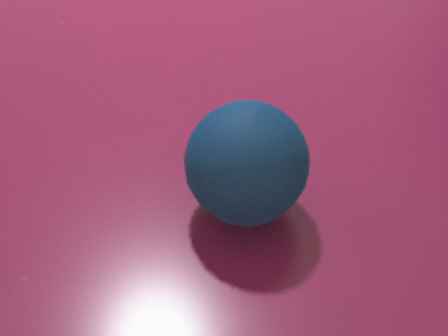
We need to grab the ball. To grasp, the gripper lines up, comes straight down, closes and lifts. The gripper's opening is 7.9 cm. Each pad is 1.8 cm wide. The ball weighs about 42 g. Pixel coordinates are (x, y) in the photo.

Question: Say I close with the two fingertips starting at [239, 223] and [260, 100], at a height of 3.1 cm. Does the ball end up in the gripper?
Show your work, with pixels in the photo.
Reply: Way in: clear.
The fingers overlap it by 2.0 cm from their tips.
Width at the pads: 4.9 cm
Once gripped, the pads press on it about 10° from head-on.
Weight: about 42 g
Center of mass: [246, 162], 0.2 cm horizontally from the middle of where it's gripped
The pads can hold that.
Answer: Yes
